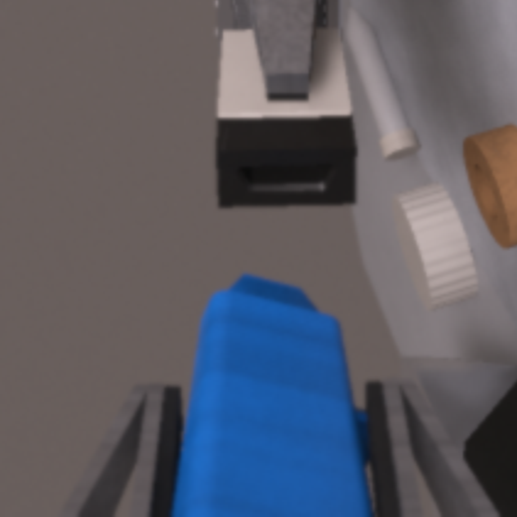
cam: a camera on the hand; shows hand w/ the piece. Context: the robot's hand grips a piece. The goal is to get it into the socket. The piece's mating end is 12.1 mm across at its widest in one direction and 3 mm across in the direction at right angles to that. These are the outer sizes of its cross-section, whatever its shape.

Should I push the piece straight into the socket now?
Not yet. Roll the piece 21° counterclockwise, as seen from its rear end. Move the piece 2.6 mm right and 7.0 mm towards the camera. Then slide it straight in.
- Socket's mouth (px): (286, 178)
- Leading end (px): (270, 286)
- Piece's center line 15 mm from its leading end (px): (272, 404)
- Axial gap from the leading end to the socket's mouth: 10.7 mm
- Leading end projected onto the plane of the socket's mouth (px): (269, 219)
